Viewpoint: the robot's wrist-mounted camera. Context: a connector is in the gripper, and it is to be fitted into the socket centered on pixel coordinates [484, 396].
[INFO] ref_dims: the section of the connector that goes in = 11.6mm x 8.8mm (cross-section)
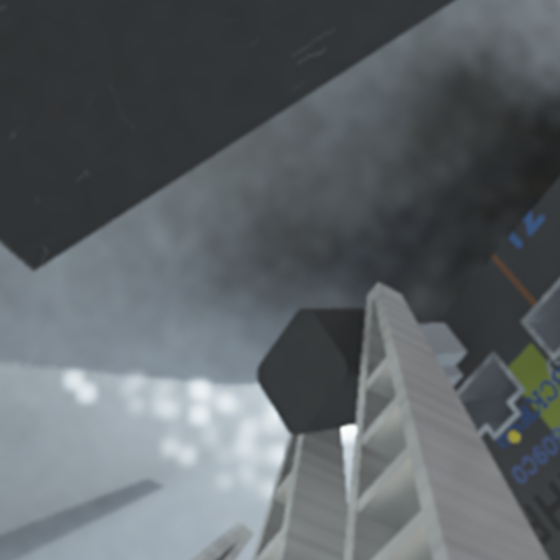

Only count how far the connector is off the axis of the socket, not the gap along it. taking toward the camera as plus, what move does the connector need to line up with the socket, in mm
+5.5 mm

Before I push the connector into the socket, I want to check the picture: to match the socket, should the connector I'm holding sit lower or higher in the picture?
lower
